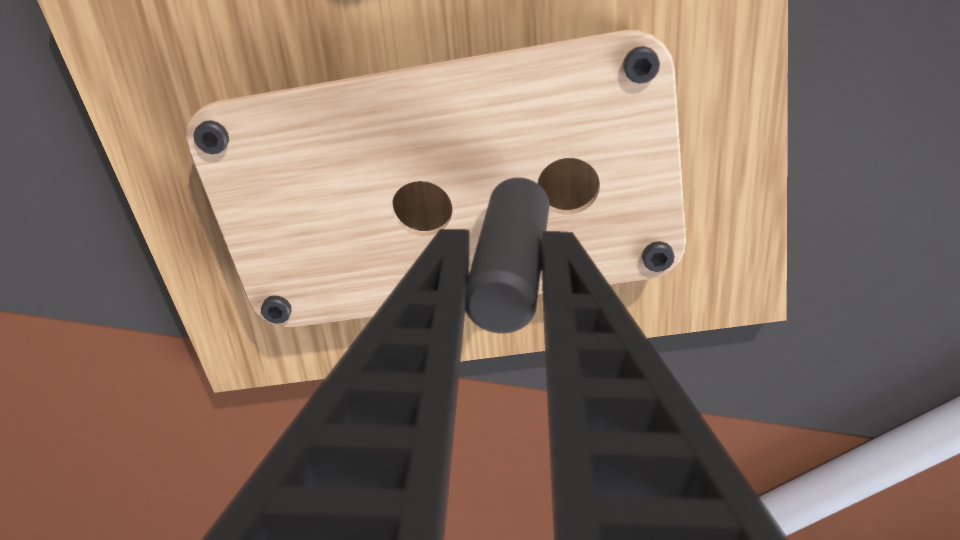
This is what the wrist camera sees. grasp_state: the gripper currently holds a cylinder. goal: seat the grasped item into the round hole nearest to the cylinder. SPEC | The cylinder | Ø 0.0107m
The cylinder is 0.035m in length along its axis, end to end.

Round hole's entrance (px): (568, 186)
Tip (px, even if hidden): (519, 202)
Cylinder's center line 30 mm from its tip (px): (502, 289)
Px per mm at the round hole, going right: 5.5
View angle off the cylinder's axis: 26 degrees
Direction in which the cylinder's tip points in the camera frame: [0.13, -0.50, 0.86]

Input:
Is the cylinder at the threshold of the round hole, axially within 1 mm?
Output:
No
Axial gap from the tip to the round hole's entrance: 4.5 mm
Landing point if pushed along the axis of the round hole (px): (519, 191)
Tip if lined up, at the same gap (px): (569, 197)
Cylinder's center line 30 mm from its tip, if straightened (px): (520, 293)

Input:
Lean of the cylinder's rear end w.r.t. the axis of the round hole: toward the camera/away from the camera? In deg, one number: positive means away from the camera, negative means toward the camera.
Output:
-2
